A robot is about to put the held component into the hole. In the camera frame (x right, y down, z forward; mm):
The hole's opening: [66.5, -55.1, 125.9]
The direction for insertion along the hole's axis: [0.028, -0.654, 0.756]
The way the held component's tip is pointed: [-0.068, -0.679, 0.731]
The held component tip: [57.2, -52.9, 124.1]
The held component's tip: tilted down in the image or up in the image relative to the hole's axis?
up

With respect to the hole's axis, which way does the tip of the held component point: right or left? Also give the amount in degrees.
left, 5°

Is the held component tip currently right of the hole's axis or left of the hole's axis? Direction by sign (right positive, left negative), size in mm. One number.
-9

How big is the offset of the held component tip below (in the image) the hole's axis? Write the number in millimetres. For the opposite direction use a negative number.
0
